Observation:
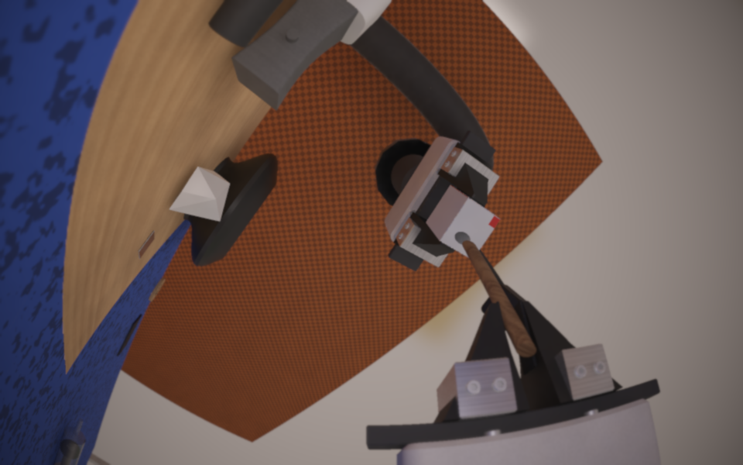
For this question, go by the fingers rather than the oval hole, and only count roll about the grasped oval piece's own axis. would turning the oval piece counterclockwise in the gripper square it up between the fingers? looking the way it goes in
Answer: yes
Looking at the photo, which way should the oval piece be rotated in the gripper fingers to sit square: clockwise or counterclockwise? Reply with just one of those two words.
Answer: counterclockwise
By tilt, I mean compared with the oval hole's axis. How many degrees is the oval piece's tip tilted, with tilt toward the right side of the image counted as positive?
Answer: 5°
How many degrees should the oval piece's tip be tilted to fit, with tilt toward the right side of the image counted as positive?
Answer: -5°
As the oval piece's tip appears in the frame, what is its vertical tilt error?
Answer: Tip tilted up
